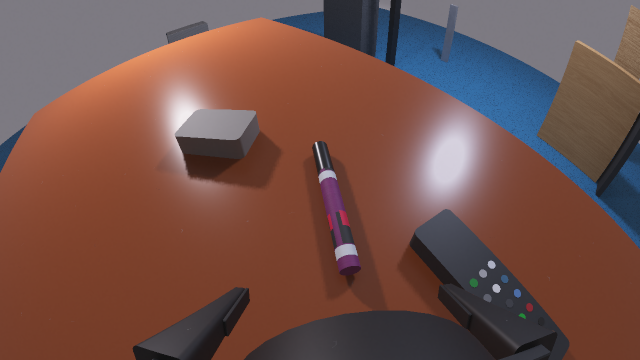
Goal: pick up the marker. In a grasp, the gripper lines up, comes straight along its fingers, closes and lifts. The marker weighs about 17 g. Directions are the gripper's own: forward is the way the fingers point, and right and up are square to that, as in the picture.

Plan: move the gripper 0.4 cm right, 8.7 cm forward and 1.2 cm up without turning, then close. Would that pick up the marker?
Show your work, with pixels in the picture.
Open fingertips: (285, 231) and (400, 230)
Their height above the table: 1.8 cm
Way in: clear.
The fingers overlap it by 0.1 cm from their tips.
They meet a corner or a slope.
That's too steep for friction to hold.
Answer: No.

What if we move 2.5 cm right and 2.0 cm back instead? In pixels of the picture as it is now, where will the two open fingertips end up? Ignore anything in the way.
(299, 320) and (504, 300)

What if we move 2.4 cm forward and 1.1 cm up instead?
(260, 255) and (423, 253)

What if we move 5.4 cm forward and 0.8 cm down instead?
(272, 270) and (406, 268)

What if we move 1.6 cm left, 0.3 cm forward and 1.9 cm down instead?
(223, 321) and (400, 325)
